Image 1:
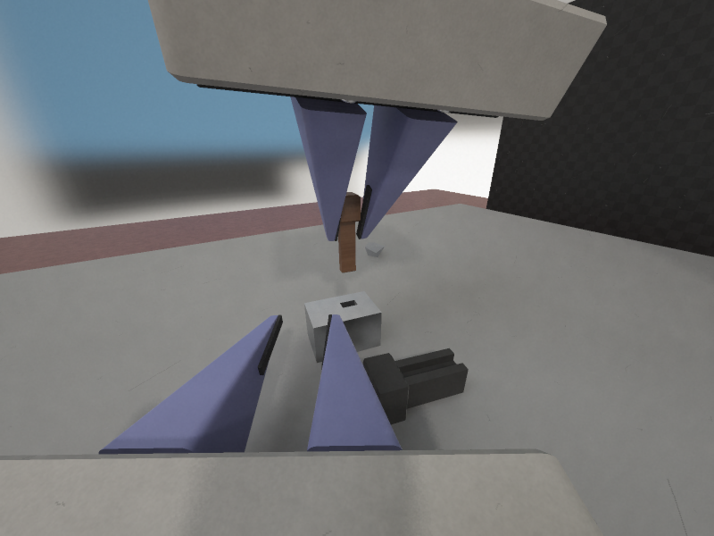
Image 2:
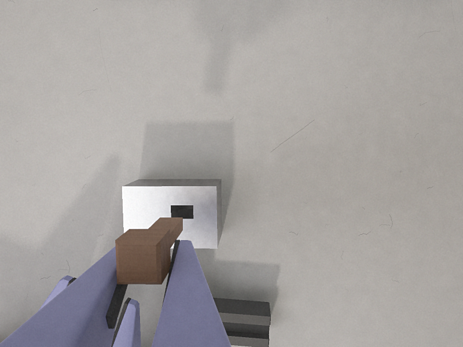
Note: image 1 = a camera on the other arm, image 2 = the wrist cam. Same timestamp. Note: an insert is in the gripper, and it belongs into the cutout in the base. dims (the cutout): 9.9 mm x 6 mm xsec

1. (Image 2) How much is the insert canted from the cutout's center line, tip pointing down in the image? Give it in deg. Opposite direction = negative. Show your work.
Tip at x=171, y=223
30 mm back along its center line: x=151, y=247
If it were straight, that would be at x=151, y=247
The difference has a component of 0.0 px down in the image
At about 3.23 px/mm, that's 0.0 / 3.23 = 0.0 mm
Its rear end leans asin(0.0 / 30) = 0° that way
Answer: 0
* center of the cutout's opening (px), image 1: x=348, y=303
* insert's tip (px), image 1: x=347, y=270
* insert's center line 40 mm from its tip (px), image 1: x=345, y=203
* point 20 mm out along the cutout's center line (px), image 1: x=347, y=275
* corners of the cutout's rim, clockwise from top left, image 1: x=339, y=303, x=354, y=300, x=357, y=304, x=342, y=307
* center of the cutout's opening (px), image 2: x=182, y=212
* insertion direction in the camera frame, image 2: [0.05, -0.11, 0.99]
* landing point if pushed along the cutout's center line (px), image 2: x=182, y=210
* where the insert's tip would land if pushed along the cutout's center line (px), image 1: x=348, y=303
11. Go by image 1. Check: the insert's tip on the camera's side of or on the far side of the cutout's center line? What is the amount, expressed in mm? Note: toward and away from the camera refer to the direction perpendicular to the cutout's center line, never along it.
far side, 0.5 mm
